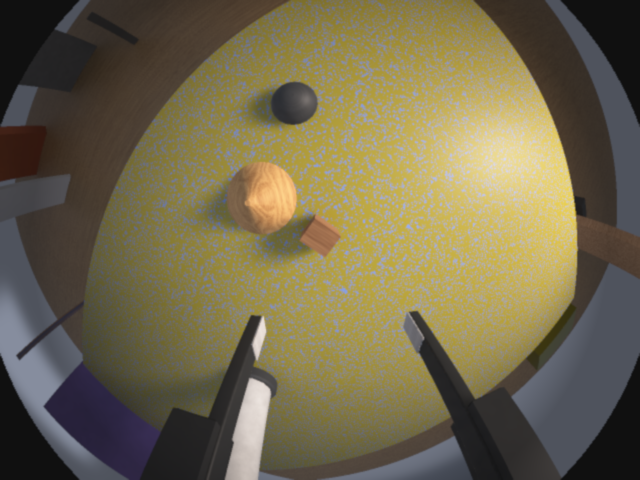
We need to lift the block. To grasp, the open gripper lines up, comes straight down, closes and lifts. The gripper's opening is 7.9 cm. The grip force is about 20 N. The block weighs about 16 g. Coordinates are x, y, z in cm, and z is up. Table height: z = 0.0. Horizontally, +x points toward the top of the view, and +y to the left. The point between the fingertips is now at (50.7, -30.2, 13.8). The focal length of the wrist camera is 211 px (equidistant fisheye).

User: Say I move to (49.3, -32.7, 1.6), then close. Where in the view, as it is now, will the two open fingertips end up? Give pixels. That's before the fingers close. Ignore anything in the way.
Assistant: (314, 263) and (384, 262)

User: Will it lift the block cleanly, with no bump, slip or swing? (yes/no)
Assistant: no

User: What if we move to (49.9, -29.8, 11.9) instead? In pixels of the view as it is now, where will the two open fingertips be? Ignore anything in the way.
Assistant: (266, 315) and (386, 313)

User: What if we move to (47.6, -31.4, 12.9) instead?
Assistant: (292, 352) and (407, 345)

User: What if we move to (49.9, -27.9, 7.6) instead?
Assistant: (255, 284) and (349, 284)

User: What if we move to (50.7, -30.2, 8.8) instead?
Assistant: (278, 283) and (382, 281)

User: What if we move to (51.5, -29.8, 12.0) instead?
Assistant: (263, 294) and (391, 292)

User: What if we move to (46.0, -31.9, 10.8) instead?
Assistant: (302, 347) and (400, 341)

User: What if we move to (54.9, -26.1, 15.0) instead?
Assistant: (172, 260) and (338, 262)

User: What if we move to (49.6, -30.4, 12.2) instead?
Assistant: (275, 321) and (396, 318)
